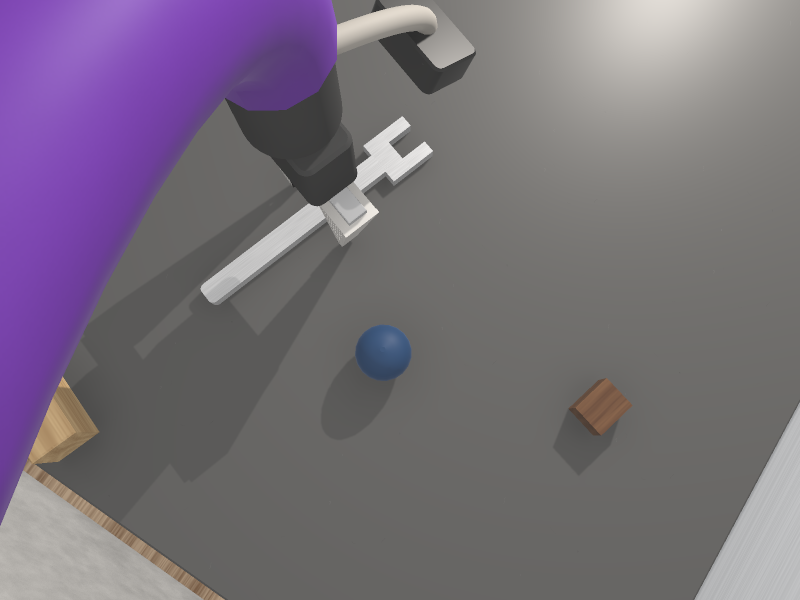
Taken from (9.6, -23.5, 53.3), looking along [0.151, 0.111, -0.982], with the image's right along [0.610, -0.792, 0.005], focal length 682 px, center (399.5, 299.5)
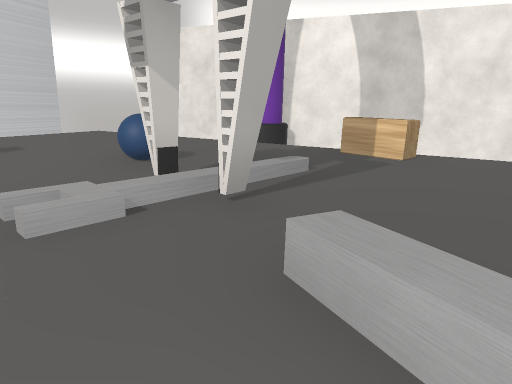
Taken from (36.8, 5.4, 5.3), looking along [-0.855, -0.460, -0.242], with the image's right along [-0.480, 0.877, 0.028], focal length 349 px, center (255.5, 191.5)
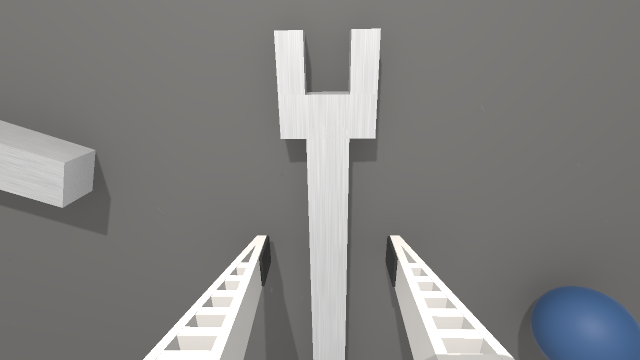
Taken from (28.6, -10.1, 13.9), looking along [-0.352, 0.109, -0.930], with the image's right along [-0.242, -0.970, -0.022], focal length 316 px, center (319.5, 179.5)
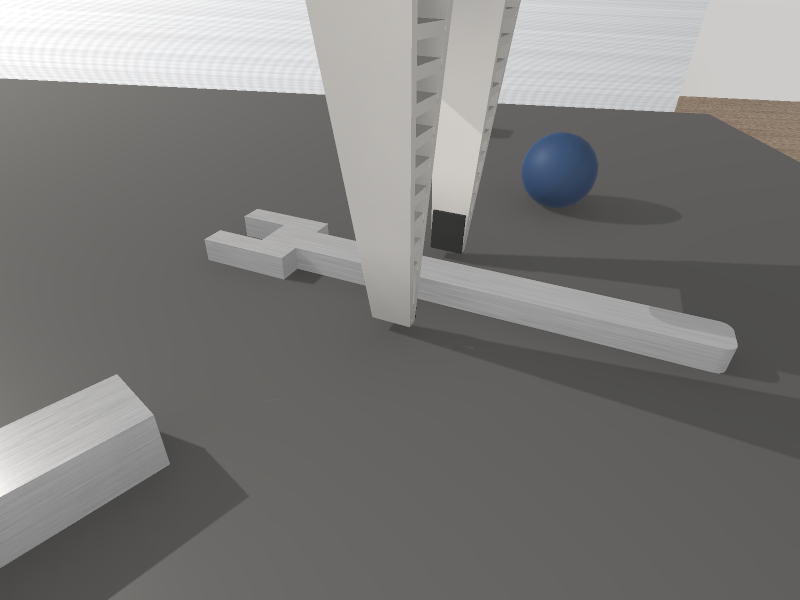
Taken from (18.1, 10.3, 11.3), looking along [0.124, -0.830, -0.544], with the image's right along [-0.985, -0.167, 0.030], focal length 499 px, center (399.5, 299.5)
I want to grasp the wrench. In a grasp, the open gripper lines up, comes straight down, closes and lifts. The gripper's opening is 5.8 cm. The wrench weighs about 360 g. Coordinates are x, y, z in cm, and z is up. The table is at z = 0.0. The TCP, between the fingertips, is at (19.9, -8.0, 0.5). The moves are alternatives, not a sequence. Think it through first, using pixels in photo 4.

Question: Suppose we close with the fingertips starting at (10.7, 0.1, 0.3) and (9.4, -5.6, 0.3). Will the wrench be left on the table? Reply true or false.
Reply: Open fingertips: (723, 469) and (701, 347)
Their height above the table: 0.3 cm
Way in: a finger hits the wrench at (731, 337).
Answer: true

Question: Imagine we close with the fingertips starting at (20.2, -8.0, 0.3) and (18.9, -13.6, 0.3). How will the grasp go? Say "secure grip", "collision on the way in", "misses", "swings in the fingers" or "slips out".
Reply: Open fingertips: (415, 282) and (456, 230)
Their height above the table: 0.3 cm
Way in: a finger hits the wrench at (399, 263).
Answer: collision on the way in

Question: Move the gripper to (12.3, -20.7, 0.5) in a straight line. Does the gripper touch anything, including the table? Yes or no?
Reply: Path of the gripper's tip: (423, 279) to (572, 190)
Height above the table: 0.5 cm to 0.5 cm
After 2.2 cm, a finger hits the wrench at (416, 275).
Answer: Yes

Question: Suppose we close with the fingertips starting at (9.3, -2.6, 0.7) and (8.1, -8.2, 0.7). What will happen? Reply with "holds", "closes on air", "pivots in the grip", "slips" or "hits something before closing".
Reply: Open fingertips: (742, 399) and (718, 304)
Their height above the table: 0.7 cm
Way in: clear.
The fingers overlap it by 0.4 cm from their tips.
Width at the pads: 1.7 cm
Once gripped, the pads press on it head-on.
Weight: about 360 g
Center of mass: (420, 276), 11.4 cm horizontally from the middle of where it's gripped
That's more twist than the pads can resist.
Answer: pivots in the grip
